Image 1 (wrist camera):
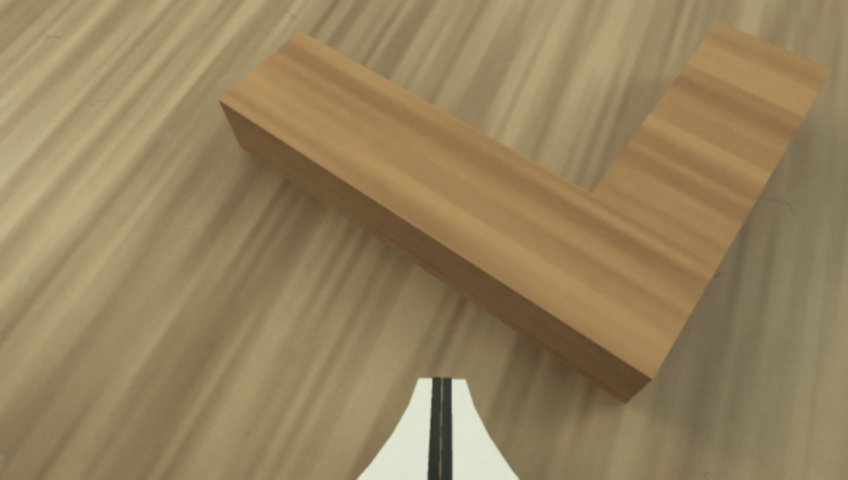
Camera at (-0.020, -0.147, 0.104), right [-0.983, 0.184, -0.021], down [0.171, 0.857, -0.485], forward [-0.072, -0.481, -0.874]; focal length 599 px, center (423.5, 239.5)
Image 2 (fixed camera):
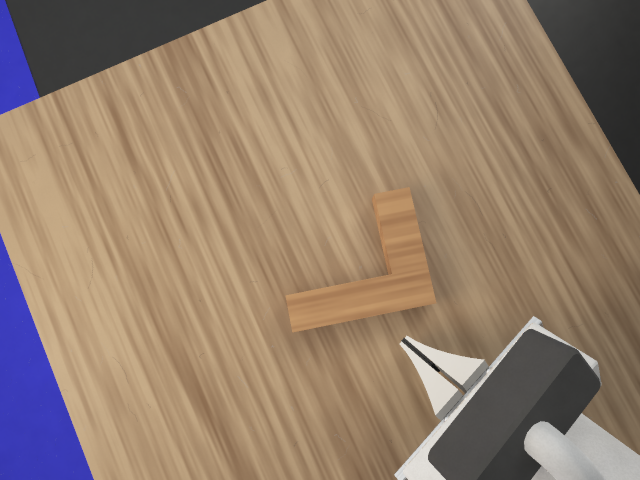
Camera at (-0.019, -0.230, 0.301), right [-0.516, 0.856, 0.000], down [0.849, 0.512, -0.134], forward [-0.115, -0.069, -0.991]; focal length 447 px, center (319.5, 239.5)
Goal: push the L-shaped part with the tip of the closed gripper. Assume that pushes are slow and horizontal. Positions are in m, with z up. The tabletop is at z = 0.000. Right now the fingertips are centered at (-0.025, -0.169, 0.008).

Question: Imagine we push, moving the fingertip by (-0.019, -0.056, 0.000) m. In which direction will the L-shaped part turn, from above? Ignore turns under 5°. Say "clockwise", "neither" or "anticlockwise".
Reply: clockwise

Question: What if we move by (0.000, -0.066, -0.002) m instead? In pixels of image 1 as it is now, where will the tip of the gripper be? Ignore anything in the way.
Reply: (380, 108)

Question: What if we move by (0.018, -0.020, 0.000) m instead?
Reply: (316, 317)

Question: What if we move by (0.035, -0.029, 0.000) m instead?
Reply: (216, 287)
